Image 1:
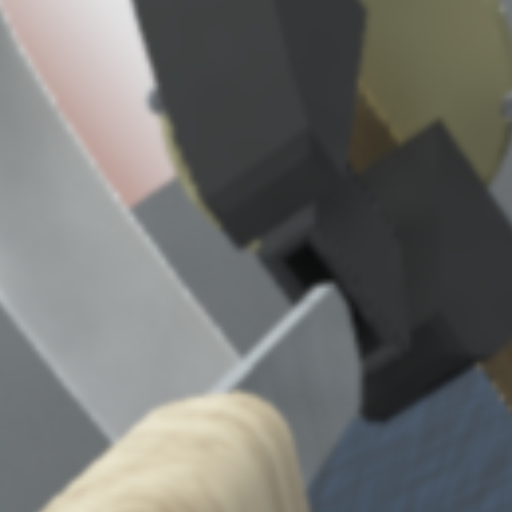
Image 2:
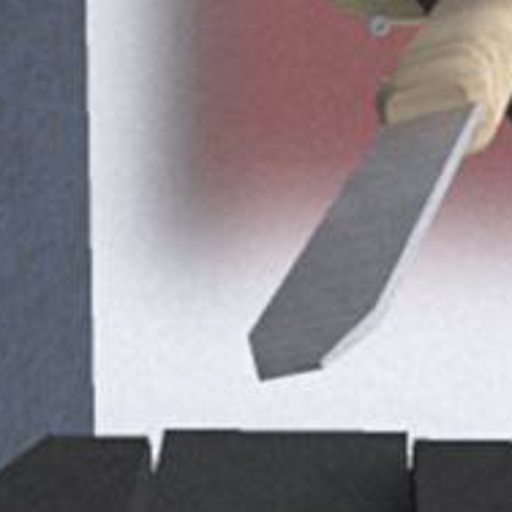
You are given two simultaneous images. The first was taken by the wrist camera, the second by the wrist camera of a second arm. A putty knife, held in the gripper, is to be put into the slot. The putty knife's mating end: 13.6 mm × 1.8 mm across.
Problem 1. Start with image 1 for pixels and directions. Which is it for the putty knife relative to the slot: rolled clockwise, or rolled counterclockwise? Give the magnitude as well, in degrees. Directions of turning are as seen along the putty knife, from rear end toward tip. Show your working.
Across its tip, its midline runs from (343, 305) to (355, 362)
Matched to the slot, that would run from (333, 309) to (365, 358)
So it's rolled about 21° clockwise
Final answer: 21 degrees clockwise
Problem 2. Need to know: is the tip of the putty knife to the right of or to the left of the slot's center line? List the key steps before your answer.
Tip at (349, 334), slot at (333, 305)
Gap along the axis ≈ 11.8 mm
Pushed straight in, it lands at (348, 297)
Its miss has a component of 14.9 px right
Scale that way ≈ 8.61 px/mm
Offset = 14.9 / 8.61 = 1.7 mm
Final answer: right
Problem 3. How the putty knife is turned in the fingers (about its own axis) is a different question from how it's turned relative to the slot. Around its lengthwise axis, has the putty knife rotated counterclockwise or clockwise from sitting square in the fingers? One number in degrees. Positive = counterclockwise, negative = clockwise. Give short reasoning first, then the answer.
Across its tip, its midline runs from (343, 305) to (355, 362)
Square in the fingers, that would run from (351, 305) to (347, 362)
So it's rolled about 17° counterclockwise
Final answer: 17
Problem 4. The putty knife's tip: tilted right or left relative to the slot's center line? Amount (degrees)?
9 degrees right
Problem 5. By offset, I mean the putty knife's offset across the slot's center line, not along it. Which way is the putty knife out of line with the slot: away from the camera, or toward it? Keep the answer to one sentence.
It is out of line toward the camera.
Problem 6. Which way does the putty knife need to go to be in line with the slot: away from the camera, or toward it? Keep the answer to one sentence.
It needs to go away from the camera.
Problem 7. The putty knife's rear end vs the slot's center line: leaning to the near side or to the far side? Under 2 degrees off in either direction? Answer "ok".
near side
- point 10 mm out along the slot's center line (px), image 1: (334, 336)
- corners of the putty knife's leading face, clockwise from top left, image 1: (339, 306), (347, 304), (359, 361), (351, 363)
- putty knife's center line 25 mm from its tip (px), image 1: (313, 379)
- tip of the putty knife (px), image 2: (289, 372)
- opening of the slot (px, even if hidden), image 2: (286, 466)
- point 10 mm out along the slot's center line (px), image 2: (291, 400)
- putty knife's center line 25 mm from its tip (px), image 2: (355, 255)
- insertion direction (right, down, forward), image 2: [0.02, 0.57, -0.82]
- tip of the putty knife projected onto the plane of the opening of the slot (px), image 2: (284, 447)
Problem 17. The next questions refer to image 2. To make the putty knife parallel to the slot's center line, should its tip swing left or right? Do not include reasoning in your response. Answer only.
right
